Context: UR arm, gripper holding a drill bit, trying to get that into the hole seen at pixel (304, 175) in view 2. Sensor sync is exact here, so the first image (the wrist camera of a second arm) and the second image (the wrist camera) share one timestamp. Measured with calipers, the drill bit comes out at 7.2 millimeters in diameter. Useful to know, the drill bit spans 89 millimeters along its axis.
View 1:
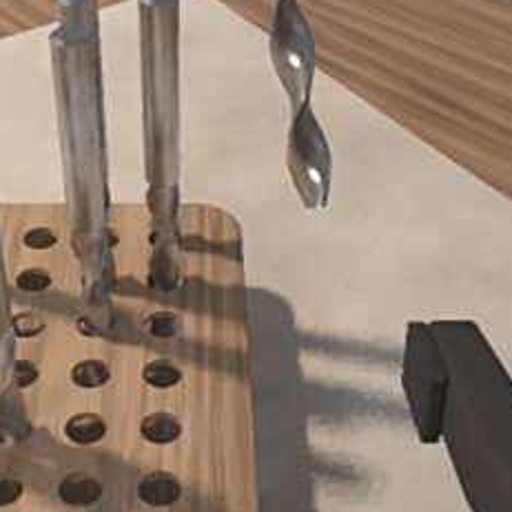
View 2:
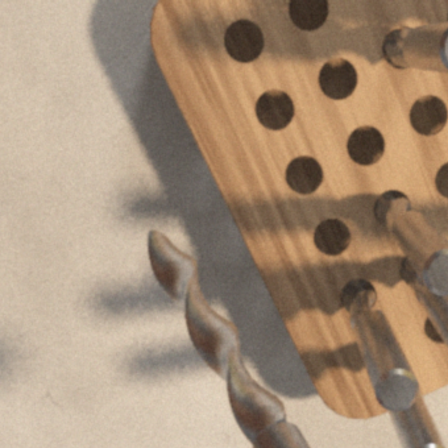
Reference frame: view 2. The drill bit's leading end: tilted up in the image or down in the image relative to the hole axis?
up
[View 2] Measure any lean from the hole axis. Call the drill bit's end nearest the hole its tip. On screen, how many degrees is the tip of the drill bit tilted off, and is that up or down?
24°, up
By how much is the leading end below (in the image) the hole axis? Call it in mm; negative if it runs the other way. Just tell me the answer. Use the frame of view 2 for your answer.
5.8
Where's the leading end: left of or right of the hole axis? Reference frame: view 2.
left
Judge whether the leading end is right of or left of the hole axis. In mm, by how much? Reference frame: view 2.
26.1 mm left
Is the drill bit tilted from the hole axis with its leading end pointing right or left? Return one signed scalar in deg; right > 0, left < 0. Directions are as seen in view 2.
-21
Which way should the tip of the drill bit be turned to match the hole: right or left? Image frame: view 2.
Right
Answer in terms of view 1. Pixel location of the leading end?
(315, 206)
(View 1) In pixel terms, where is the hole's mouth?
(162, 373)
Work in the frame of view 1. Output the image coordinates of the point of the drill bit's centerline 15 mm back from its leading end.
(302, 115)
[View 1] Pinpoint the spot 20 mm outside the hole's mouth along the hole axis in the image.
(160, 299)
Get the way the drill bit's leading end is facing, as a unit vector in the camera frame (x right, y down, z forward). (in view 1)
[0.17, 0.97, 0.19]
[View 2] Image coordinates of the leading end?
(161, 244)
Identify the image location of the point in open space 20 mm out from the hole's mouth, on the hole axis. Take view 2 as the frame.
(308, 187)
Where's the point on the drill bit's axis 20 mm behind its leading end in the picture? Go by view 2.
(202, 314)
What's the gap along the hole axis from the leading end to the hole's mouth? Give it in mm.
45.7 mm
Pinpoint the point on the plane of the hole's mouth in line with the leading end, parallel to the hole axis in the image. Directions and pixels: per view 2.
(180, 205)
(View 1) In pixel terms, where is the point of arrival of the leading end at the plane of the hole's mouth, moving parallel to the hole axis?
(297, 393)
